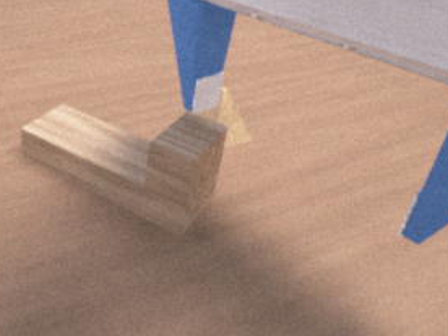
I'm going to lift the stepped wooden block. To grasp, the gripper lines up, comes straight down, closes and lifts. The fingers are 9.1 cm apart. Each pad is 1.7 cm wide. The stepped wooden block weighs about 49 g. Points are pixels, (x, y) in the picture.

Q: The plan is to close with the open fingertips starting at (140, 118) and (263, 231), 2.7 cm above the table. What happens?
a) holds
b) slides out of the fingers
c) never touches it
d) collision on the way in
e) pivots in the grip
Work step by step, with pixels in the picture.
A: Way in: clear.
The fingers overlap it by 1.5 cm from their tips.
Width at the pads: 3.1 cm
Once gripped, the pads press on it head-on.
Weight: about 49 g
Center of mass: (128, 160), 3.0 cm horizontally from the middle of where it's gripped
The pads can hold that.
Answer: a
